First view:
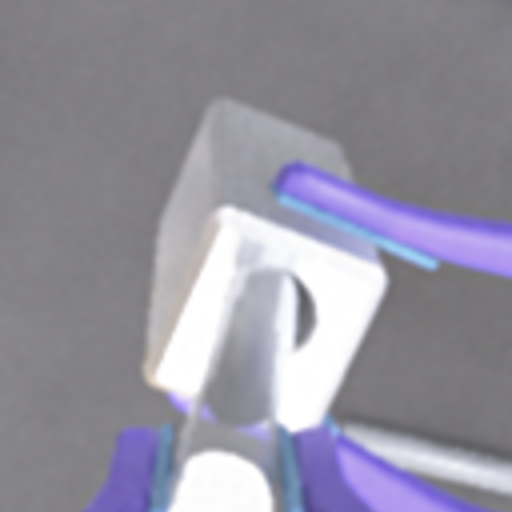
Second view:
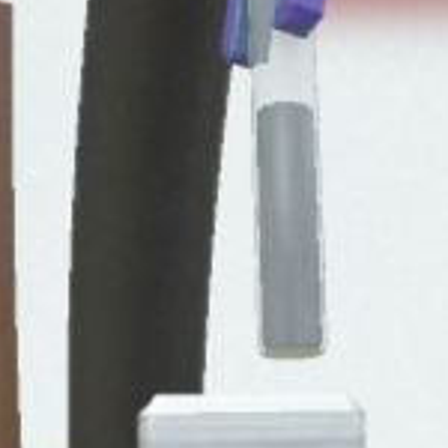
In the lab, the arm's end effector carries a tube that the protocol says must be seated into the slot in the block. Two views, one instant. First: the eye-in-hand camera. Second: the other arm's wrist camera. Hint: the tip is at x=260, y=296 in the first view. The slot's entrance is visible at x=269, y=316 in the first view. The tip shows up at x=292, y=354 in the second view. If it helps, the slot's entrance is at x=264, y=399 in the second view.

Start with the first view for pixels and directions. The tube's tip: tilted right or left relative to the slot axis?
Right
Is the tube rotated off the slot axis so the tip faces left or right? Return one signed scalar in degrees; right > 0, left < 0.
5
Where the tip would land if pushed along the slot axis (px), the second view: x=293, y=399
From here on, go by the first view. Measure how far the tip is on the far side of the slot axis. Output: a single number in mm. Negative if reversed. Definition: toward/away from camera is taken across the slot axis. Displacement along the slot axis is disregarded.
-5.5
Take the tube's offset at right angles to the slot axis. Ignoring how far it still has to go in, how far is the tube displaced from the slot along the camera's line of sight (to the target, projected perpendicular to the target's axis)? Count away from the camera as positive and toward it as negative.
-5.5 mm
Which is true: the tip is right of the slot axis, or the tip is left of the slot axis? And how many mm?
1.0 mm left
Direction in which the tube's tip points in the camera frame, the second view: [0.02, 1.00, -0.08]
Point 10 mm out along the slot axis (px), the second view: x=263, y=326
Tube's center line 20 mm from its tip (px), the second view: x=288, y=219
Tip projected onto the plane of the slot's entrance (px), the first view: x=259, y=280
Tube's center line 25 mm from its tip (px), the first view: x=247, y=358
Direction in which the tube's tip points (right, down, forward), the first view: [0.12, -0.36, 0.92]
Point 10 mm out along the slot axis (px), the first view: x=272, y=342
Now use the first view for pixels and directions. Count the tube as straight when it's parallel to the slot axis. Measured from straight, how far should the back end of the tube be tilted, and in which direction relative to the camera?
3°, away from the camera
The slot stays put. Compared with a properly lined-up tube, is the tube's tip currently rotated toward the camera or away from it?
The tip is rotated 3° away from the camera.
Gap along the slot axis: 6.5 mm
